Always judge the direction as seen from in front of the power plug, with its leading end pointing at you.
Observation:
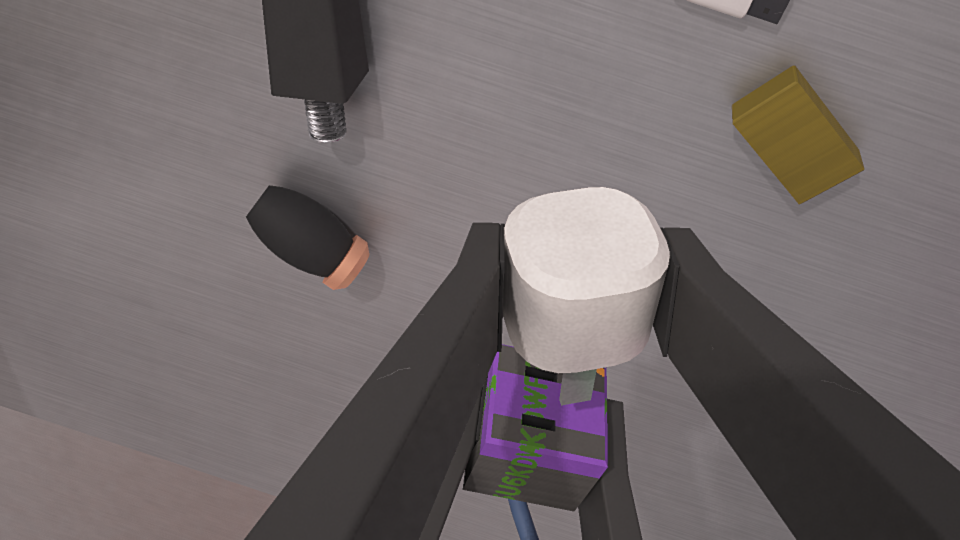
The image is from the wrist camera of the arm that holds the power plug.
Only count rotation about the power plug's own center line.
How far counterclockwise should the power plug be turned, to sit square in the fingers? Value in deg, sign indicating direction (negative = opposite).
14
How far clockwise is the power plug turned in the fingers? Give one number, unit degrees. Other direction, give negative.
14
